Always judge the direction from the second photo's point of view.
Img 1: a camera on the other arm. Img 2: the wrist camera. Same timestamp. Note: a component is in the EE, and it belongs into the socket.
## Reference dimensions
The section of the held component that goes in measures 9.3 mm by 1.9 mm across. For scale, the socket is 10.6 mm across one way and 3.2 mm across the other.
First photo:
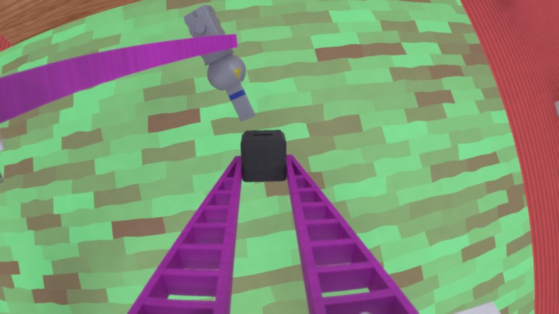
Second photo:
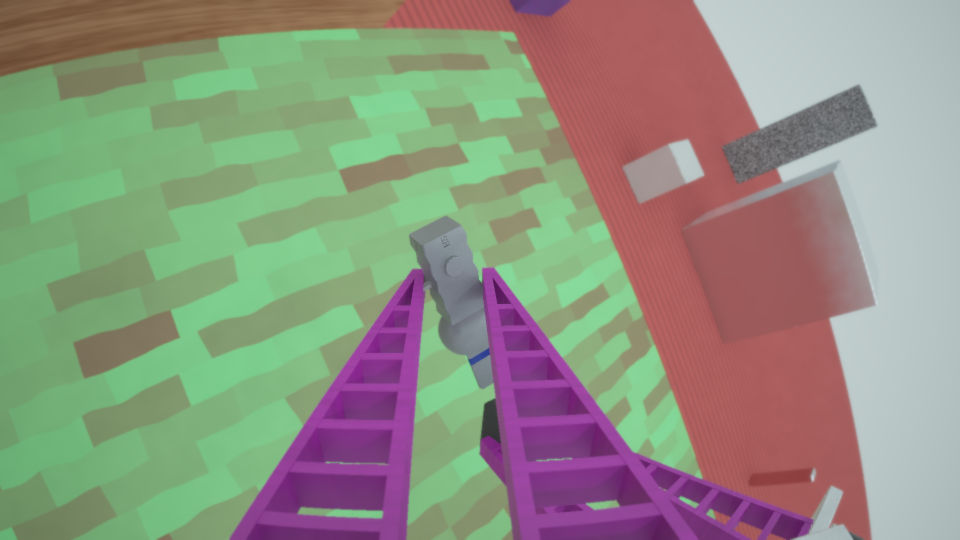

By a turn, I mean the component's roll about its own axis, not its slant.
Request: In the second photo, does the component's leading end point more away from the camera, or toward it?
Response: Away

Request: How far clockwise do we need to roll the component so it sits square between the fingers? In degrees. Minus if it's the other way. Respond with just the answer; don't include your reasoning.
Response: +27.2
